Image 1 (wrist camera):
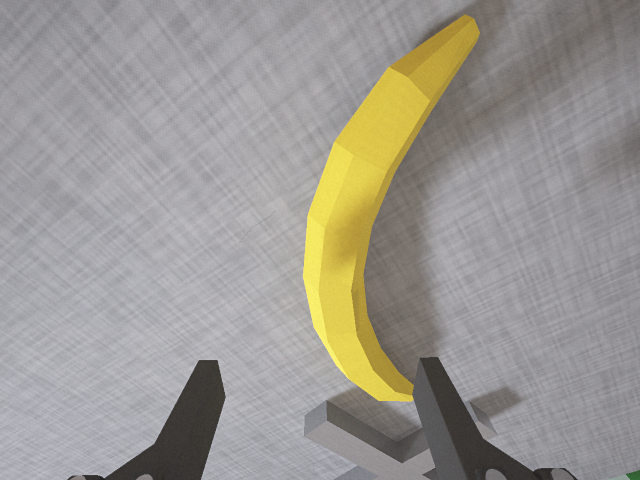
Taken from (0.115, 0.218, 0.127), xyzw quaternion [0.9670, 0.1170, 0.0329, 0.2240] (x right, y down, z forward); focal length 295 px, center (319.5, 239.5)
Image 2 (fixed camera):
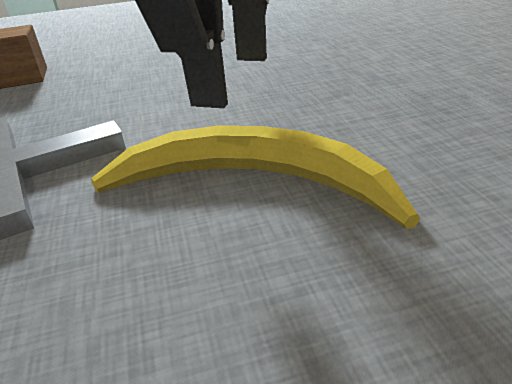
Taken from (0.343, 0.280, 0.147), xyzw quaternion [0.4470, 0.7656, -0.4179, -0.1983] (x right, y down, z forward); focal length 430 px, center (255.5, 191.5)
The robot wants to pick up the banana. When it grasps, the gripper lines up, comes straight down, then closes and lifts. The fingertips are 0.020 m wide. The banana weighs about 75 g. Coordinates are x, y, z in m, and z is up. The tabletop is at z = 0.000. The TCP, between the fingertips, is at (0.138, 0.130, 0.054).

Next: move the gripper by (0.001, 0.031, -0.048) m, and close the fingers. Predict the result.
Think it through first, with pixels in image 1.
Open fingertips: (260, 243) and (410, 242)
Their height above the table: 0.006 m
Way in: clear.
The fingers overlap it by 0.018 m from their tips.
Width at the pads: 0.029 m
Once gripped, the pads press on it head-on.
Weight: about 75 g
Center of mass: (358, 273), 0.017 m horizontally from the middle of where it's gripped
The pads can hold that.
Answer: It's held firmly, and lifts cleanly.

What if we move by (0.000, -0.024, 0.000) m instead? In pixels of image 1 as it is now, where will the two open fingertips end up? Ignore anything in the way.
(214, 421) and (391, 418)

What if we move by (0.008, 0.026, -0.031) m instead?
(269, 276) and (434, 274)

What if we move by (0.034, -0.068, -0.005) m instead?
(281, 477) and (424, 475)
